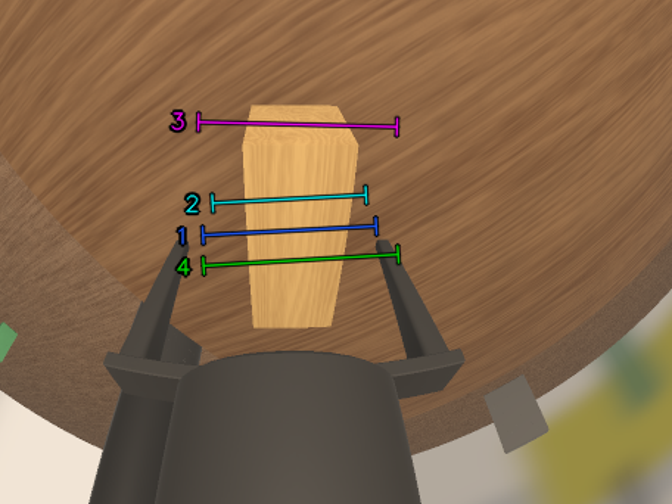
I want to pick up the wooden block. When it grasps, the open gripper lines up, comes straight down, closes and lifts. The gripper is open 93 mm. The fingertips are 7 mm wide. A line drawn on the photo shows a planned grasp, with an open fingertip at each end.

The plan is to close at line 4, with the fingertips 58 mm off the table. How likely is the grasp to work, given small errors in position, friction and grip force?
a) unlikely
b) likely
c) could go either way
a
